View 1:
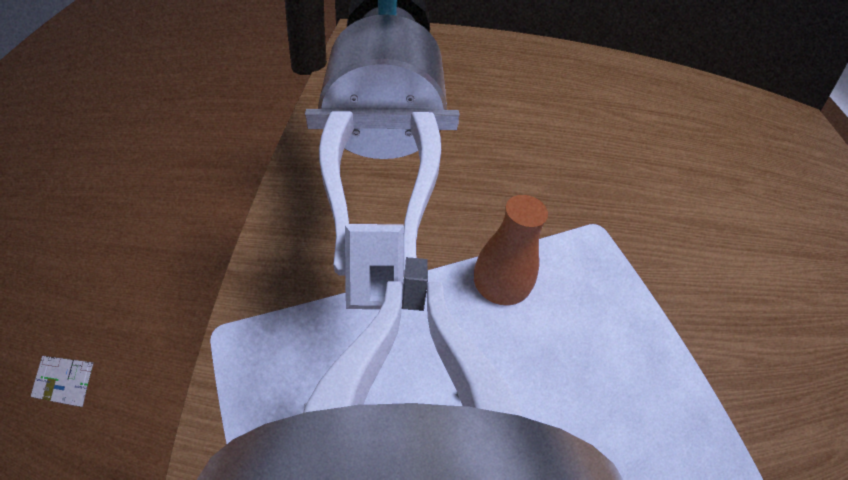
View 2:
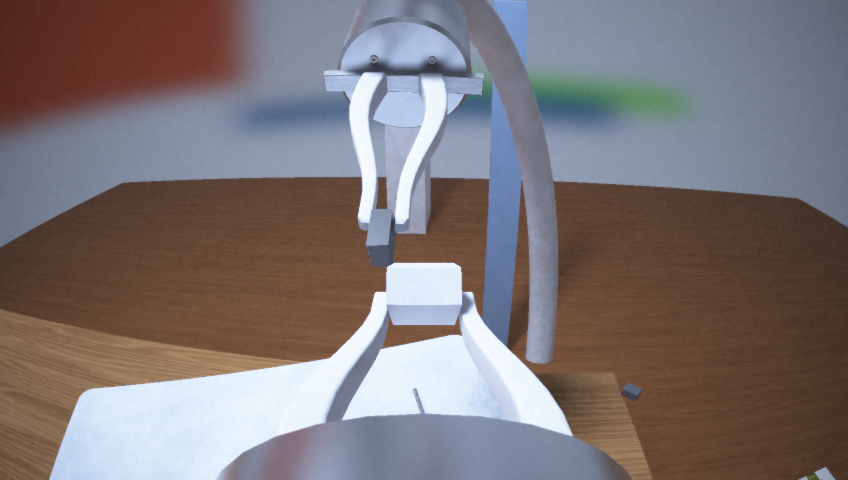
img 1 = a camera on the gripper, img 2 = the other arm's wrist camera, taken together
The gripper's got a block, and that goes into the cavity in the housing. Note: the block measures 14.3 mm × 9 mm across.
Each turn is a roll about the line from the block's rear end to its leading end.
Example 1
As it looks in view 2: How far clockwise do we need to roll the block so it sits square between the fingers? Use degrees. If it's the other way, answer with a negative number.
5
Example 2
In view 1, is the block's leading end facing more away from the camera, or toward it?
away
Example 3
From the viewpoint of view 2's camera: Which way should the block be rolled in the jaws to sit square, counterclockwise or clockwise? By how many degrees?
clockwise, 5 degrees
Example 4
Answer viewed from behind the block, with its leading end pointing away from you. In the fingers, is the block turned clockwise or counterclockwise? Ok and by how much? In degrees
clockwise, 5 degrees
